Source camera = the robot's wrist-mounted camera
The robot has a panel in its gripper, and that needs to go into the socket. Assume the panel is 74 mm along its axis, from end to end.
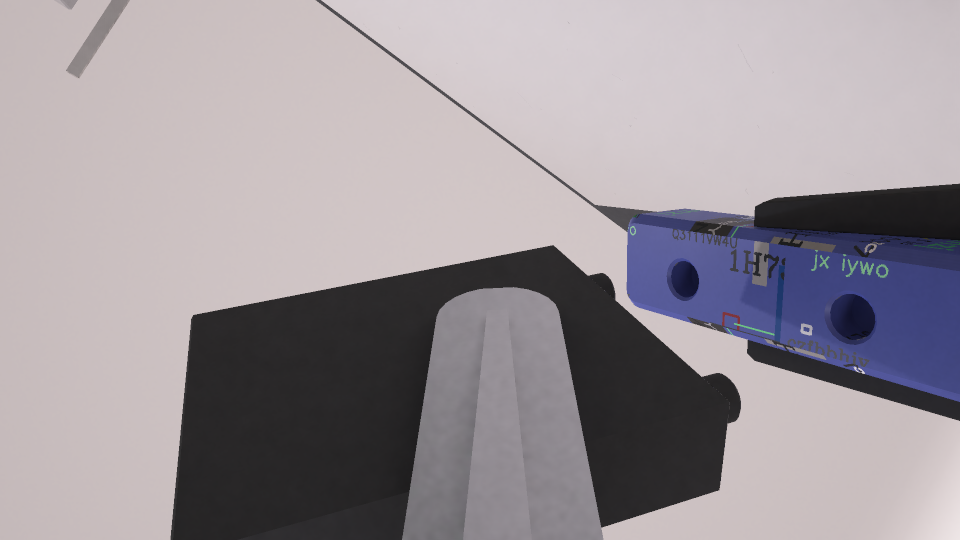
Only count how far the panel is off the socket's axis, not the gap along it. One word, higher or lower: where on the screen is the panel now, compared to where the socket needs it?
lower
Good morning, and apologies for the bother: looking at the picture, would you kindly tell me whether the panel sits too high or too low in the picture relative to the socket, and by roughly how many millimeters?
Too low, by 3.0 mm
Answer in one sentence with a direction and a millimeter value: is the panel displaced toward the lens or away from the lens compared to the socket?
It is displaced 0.7 mm toward the lens.
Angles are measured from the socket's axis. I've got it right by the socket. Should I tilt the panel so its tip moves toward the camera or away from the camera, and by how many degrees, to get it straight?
Tip away from the camera, 15°
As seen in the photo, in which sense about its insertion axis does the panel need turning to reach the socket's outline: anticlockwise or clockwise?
anticlockwise
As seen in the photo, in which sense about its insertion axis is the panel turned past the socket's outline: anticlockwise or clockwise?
clockwise
